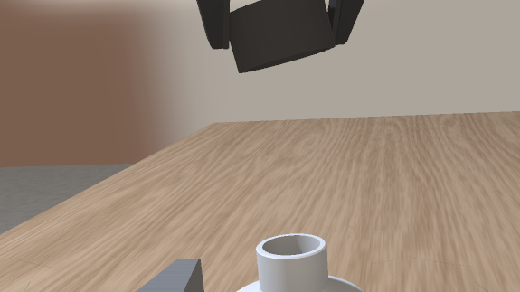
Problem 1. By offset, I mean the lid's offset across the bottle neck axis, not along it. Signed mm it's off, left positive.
-3 mm
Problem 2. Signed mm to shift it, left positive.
3 mm
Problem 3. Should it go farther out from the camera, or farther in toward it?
Farther out from the camera, 9 mm.
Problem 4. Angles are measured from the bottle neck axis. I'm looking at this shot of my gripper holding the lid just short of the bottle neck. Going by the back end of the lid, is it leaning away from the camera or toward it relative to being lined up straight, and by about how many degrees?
Away from the camera, 5.6°
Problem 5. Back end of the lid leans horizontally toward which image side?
Left
